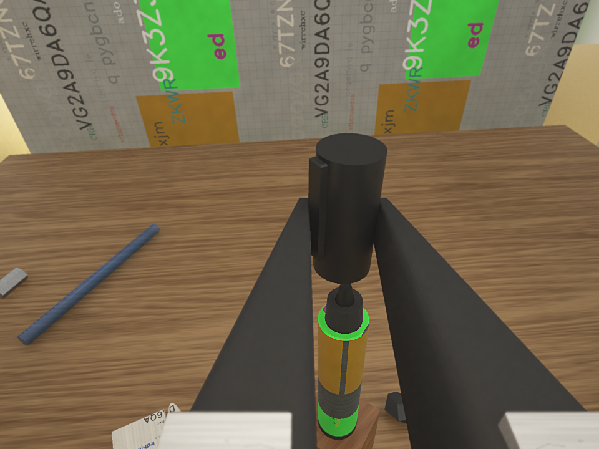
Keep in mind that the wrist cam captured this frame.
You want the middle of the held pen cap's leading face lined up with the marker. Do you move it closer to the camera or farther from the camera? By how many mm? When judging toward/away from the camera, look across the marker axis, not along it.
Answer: 0.5 mm closer
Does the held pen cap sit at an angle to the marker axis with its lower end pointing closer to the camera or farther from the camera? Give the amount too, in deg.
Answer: 1 degree closer
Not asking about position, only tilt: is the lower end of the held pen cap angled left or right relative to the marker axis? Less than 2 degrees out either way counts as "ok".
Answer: ok
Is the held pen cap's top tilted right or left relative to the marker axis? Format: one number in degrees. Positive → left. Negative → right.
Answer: -1
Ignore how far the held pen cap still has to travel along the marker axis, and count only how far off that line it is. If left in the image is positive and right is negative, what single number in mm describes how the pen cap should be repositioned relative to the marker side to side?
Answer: -2.1 mm
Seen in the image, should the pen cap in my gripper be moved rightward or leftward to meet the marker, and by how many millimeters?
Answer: Rightward, 2.1 mm
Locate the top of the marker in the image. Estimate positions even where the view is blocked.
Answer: [345, 286]
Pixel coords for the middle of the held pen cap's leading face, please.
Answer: [341, 263]
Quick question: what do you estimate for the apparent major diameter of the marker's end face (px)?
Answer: 12
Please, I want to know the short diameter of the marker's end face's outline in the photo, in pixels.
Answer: 9
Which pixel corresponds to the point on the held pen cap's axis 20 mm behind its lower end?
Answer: [345, 219]
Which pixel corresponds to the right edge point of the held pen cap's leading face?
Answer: [370, 266]
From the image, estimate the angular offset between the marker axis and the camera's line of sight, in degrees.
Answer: 43
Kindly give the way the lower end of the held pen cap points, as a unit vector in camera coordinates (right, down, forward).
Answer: [0.00, 0.79, 0.61]
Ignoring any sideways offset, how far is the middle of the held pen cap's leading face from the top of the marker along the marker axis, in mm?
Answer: 11.2 mm
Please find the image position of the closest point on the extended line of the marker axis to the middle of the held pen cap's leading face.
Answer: [347, 265]
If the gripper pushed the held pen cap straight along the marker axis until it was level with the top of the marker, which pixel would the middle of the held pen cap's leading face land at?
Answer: [340, 285]
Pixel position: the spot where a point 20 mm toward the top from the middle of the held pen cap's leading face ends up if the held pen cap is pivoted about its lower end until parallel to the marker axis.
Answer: [343, 219]
